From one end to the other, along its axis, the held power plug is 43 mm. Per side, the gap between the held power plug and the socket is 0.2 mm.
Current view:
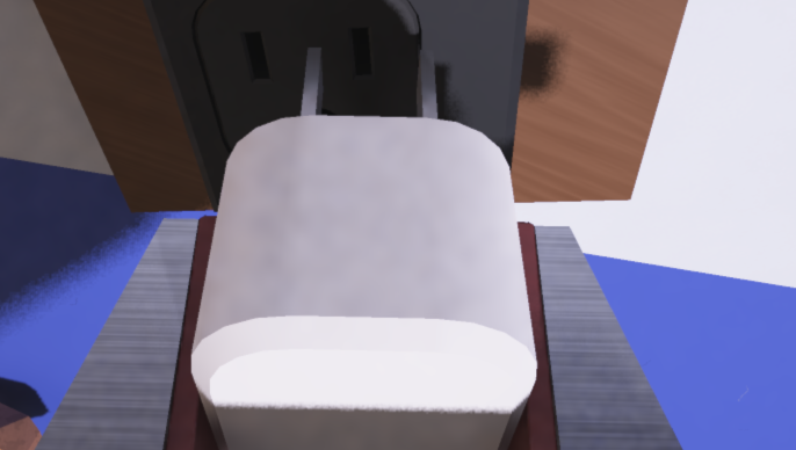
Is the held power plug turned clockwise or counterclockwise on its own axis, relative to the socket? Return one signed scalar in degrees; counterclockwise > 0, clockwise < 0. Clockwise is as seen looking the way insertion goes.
-5
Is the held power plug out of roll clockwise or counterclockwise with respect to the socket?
clockwise
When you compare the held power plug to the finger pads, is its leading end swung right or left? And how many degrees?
0°
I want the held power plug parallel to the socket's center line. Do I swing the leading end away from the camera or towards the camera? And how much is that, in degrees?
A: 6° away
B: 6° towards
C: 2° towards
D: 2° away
D
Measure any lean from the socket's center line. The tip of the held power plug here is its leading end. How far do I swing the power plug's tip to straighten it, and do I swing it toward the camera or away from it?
2°, away from the camera
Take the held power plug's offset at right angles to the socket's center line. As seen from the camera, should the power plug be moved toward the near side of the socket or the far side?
far
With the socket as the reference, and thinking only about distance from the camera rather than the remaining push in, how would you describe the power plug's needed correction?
Further from the camera
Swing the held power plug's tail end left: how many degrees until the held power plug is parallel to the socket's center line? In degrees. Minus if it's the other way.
+1
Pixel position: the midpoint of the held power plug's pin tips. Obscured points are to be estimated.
x=369, y=102
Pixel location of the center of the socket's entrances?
x=314, y=90
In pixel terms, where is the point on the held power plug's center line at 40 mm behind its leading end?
x=362, y=403
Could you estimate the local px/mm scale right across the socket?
8.0
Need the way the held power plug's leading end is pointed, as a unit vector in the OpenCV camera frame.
[0.02, -0.78, 0.62]
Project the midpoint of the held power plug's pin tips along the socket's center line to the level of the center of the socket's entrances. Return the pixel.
x=370, y=87
